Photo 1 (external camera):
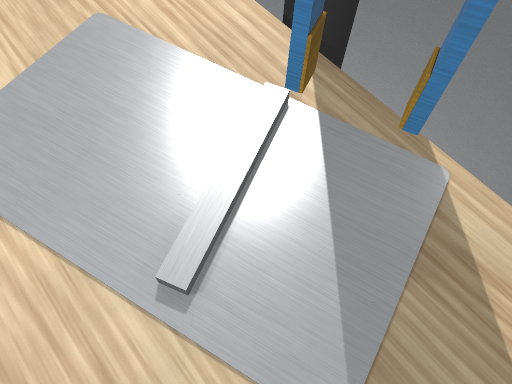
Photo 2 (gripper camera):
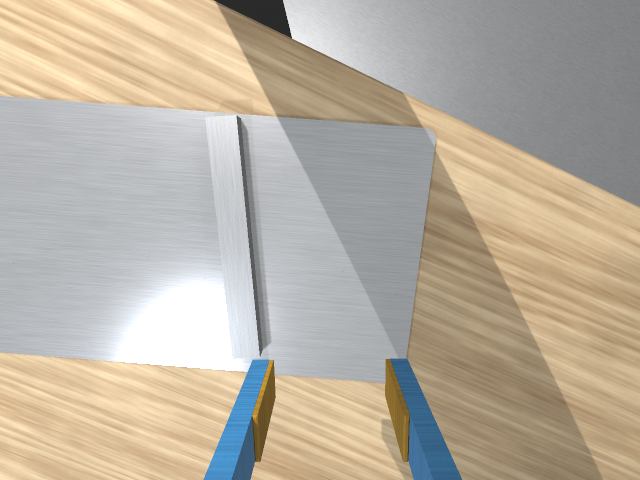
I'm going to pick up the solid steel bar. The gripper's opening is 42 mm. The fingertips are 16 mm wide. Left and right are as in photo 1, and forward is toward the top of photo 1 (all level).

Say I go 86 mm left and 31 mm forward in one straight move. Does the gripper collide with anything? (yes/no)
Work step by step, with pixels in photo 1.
Path of the gripper's tip: (354, 98) to (159, 43)
Height above the table: 155 mm to 155 mm
Nothing is in the way.
Answer: no
